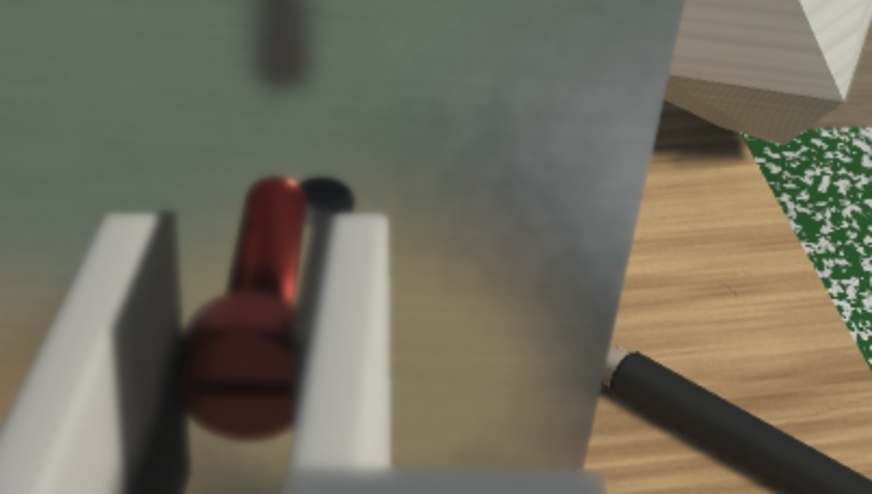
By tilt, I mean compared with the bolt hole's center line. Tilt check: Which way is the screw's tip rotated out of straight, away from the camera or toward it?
The tip is rotated 12° away from the camera.
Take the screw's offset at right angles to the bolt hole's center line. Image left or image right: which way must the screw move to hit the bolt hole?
Image right
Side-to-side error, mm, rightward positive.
-4 mm
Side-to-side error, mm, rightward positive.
-4 mm
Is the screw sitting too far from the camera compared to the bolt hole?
No
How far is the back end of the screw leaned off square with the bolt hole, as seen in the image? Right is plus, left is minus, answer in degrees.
-3°
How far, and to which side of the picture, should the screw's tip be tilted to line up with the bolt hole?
3° to the left
